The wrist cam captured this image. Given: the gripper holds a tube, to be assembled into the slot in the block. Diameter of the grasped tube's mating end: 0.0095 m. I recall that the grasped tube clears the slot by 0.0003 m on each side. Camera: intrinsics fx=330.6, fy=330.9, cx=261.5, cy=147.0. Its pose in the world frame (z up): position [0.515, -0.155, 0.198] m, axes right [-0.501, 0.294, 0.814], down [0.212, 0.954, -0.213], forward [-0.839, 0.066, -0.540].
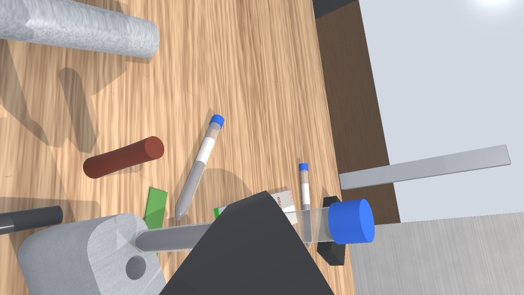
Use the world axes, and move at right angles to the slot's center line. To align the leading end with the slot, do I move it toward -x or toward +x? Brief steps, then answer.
Move toward the bottom of the picture ≈ 10.4 mm, along [0.42, 0.91, 0.00]
Move further from the camera ≈ 2.3 mm, along [-0.91, 0.42, 0.00]
x: 10.4 × 0.42 + 2.3 × -0.91 = 2.3 mm
Final answer: +x
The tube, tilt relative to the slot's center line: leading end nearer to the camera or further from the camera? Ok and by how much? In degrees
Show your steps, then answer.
Leading end at (132, 242)
50 mm back along its center line: (217, 234)
If it were straight, that would be at (217, 234)
The difference has a component of 0.0 px further from the camera
At about 1.92 px/mm, that's 0.0 / 1.92 = 0.0 mm
Its rear end leans asin(0.0 / 50) = 0° that way
Final answer: 0°
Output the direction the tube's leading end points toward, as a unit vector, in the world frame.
[0.00, 0.00, -1.00]
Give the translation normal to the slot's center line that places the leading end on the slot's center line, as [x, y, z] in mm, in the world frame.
[2.2, 10.4, 0.0]
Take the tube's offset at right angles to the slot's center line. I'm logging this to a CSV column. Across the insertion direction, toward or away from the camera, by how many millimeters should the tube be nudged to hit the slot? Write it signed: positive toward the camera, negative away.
-2.3
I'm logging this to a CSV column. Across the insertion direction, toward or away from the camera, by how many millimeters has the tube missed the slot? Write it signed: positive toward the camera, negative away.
2.3
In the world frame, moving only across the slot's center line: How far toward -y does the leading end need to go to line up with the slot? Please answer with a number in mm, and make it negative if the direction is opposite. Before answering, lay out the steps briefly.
Move toward the bottom of the picture ≈ 10.4 mm, along [0.42, 0.91, 0.00]
Move further from the camera ≈ 2.3 mm, along [-0.91, 0.42, 0.00]
y: 10.4 × 0.91 + 2.3 × 0.42 = 10.4 mm
Final answer: -10.4
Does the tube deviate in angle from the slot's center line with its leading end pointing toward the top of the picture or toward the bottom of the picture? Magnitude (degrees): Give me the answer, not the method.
0°
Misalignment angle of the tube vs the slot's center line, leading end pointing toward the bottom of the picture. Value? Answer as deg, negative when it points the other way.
0
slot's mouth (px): (136, 267)
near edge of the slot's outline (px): (125, 268)
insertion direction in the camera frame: [-0.81, 0.21, 0.54]
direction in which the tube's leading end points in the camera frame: [-0.81, 0.21, 0.54]
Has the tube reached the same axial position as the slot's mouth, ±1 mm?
yes
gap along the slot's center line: 0.1 mm
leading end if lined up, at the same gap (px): (136, 267)
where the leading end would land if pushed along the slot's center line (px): (132, 242)
